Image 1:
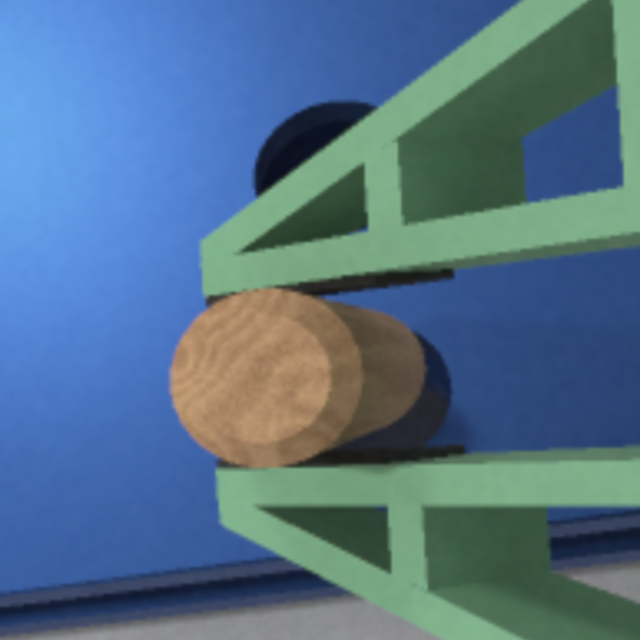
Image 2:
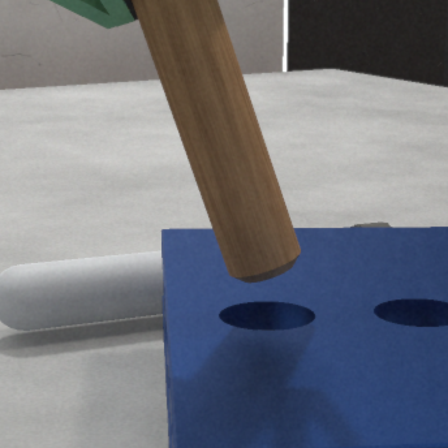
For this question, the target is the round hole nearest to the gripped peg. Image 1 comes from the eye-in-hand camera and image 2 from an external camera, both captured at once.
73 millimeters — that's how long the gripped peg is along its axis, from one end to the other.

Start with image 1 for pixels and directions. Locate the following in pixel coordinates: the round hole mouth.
[366, 393]
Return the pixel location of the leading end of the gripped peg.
[358, 370]
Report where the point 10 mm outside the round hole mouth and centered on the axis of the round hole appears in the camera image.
[355, 363]
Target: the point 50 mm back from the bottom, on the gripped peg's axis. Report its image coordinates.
[300, 375]
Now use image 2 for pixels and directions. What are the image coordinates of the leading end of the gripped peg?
[268, 272]
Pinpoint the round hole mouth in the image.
[267, 315]
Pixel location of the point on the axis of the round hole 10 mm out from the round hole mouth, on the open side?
[268, 256]
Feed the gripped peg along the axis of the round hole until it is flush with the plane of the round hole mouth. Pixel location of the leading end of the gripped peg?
[267, 315]
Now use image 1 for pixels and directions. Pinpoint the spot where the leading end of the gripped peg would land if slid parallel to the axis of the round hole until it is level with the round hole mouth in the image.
[366, 393]
